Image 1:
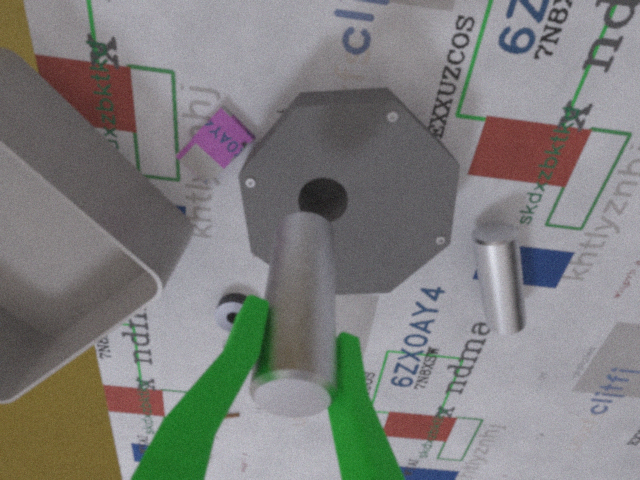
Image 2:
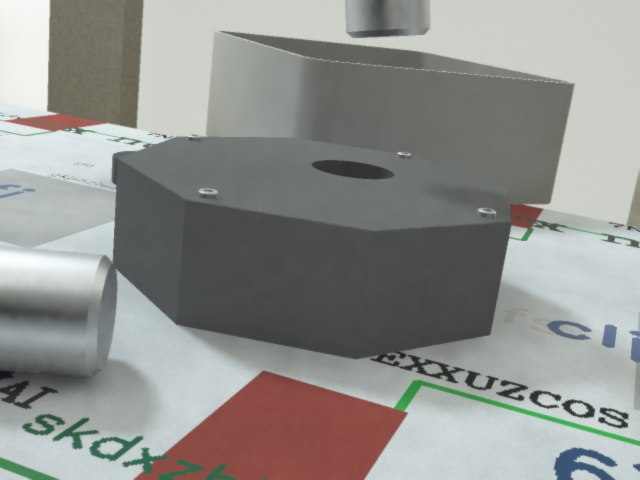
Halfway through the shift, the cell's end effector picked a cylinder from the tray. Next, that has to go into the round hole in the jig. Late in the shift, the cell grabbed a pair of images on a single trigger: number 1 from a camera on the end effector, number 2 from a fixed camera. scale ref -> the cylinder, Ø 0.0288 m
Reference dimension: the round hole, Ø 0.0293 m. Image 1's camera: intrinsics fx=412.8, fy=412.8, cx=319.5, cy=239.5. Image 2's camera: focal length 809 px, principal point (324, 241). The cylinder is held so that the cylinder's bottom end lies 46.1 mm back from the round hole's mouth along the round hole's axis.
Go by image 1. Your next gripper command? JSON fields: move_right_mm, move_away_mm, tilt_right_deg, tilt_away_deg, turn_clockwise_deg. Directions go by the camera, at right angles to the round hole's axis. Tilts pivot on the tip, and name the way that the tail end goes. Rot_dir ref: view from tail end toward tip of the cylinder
{"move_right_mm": 8.6, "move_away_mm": 4.2, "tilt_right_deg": 0, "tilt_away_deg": -10, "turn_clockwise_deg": 0}
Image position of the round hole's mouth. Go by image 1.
(323, 201)
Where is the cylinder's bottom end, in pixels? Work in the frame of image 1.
(305, 233)
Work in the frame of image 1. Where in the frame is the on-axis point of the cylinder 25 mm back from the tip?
(302, 270)
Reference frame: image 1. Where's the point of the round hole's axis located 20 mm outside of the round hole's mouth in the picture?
(322, 217)
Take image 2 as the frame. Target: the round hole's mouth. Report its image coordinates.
(352, 169)
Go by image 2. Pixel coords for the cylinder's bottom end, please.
(388, 36)
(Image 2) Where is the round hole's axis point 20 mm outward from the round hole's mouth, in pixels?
(360, 112)
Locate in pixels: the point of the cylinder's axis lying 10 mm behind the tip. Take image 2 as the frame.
(387, 6)
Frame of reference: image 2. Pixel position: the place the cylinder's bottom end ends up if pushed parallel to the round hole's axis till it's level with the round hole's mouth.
(370, 167)
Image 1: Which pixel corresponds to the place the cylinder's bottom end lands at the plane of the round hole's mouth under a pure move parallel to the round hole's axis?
(308, 193)
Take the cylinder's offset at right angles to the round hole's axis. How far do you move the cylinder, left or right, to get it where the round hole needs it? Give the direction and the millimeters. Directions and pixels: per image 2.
6 mm left
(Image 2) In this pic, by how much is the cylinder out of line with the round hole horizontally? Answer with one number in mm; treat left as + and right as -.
-6 mm
